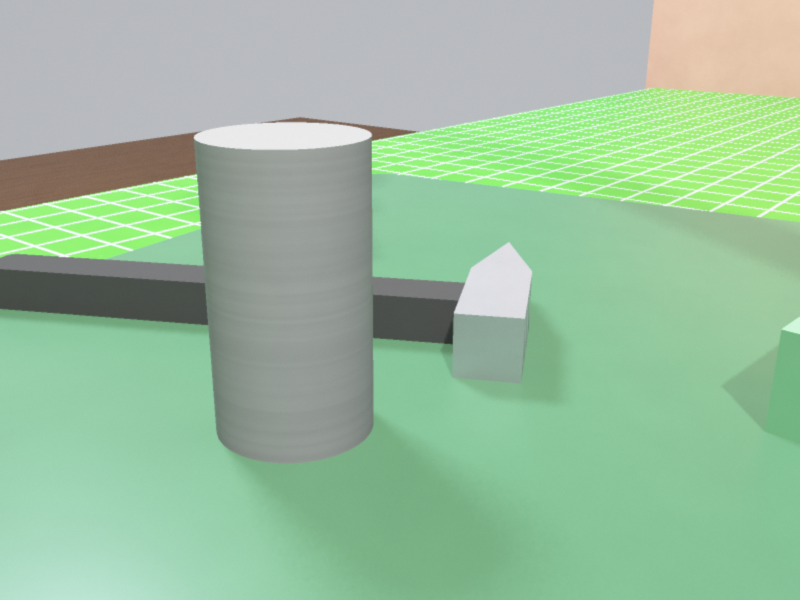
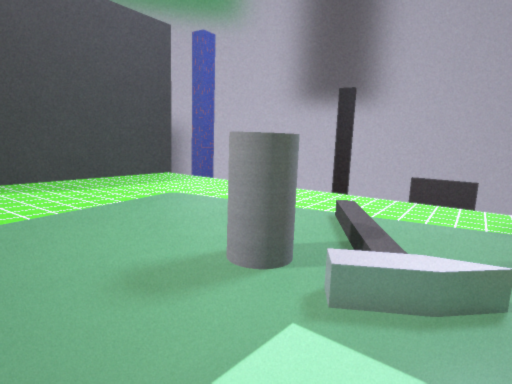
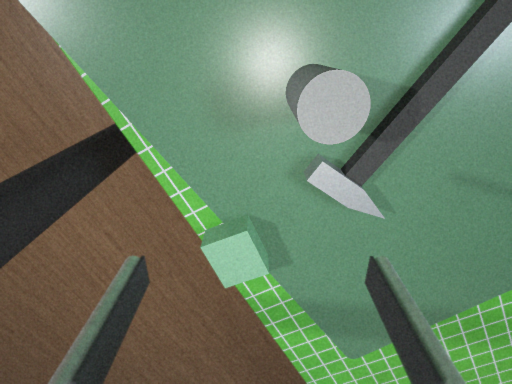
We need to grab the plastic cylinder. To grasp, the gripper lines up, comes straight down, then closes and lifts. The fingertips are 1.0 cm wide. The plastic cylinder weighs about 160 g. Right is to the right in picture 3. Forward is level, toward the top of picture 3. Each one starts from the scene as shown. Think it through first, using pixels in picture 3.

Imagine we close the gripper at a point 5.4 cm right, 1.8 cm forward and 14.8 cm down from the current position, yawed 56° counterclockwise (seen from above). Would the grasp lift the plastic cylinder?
Open fingertips: [306, 144] and [364, 70]
Their height above the table: 8.9 cm
Way in: clear.
The fingers overlap it by 0.3 cm from their tips.
Width at the pads: 4.9 cm
Once gripped, the pads press on it head-on.
Weight: about 160 g
Center of mass: [320, 99], 0.2 cm horizontally from the middle of where it's gripped
The pads can hold that.
Answer: Yes

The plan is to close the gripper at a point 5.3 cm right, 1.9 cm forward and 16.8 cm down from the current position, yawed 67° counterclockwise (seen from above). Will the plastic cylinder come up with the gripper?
Open fingertips: [308, 140] and [347, 62]
Their height above the table: 6.9 cm
Way in: clear.
The fingers overlap it by 2.4 cm from their tips.
Width at the pads: 4.9 cm
Once gripped, the pads press on it head-on.
Weight: about 160 g
Center of mass: [320, 99], 0.1 cm horizontally from the middle of where it's gripped
The pads can hold that.
Answer: Yes

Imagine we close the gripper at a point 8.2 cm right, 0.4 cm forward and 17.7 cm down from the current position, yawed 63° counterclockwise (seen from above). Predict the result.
Open fingertips: [337, 153] and [382, 84]
Their height above the table: 6.0 cm
Way in: clear.
Between the pads: nothing. They close 0.3 cm to the side of it.
Answer: The fingers miss it, and close on air.
